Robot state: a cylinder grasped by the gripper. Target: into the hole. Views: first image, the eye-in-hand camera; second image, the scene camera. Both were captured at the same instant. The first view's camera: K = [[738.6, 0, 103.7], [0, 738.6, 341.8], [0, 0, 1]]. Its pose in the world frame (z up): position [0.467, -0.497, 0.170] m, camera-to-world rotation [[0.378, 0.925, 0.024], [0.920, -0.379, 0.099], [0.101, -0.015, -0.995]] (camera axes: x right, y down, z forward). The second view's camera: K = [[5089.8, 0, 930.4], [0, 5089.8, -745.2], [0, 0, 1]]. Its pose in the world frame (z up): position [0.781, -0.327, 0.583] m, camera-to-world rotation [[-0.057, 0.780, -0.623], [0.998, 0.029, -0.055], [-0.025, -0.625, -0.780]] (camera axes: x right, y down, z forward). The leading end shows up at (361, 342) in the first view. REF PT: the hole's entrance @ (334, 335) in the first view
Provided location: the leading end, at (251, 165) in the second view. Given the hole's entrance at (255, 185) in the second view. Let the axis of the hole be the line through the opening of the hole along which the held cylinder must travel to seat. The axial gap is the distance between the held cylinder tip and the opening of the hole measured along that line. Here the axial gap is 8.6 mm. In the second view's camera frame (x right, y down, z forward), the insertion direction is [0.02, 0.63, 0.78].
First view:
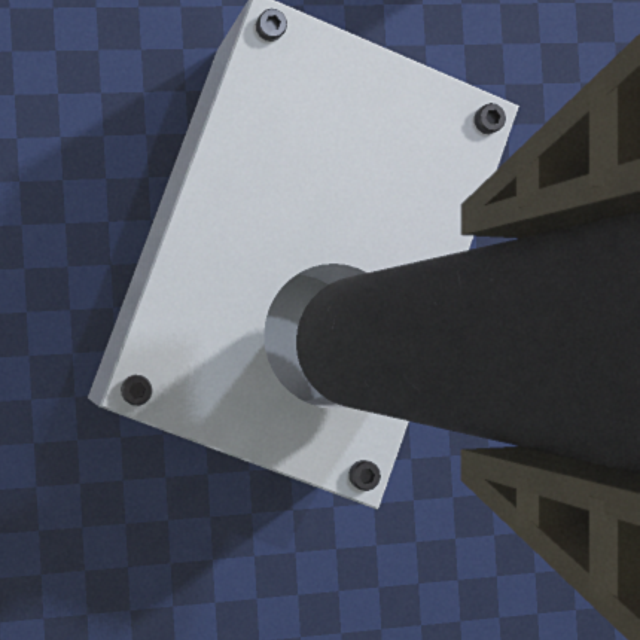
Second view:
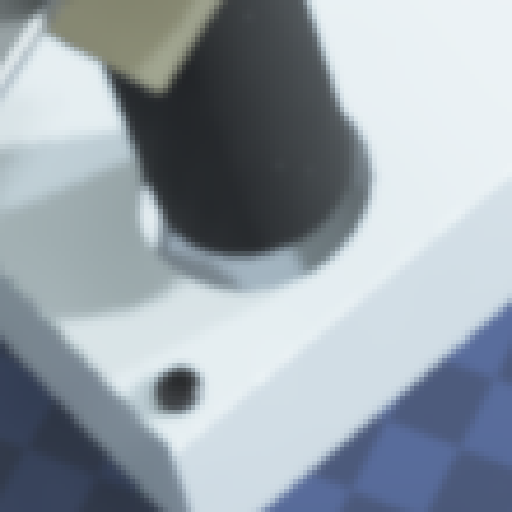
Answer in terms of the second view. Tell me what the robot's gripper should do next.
Tilt the cylinder's back end 2° right, pivoting on its leading end. Move the cylinder 2.1 mm away from the camera. Then slide it straight in.
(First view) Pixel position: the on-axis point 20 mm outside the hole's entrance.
(382, 333)
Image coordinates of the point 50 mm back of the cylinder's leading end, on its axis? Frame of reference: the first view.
(532, 342)
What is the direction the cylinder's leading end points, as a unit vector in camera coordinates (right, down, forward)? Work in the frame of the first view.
[-0.06, 0.00, 1.00]
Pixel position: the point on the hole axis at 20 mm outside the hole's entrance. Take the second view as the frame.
(234, 104)
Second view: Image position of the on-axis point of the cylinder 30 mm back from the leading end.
(207, 38)
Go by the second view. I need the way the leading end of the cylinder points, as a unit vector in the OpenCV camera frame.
[0.07, 0.63, 0.78]
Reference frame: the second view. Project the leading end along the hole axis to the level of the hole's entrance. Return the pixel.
(260, 199)
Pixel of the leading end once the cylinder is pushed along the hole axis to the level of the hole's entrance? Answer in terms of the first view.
(342, 342)
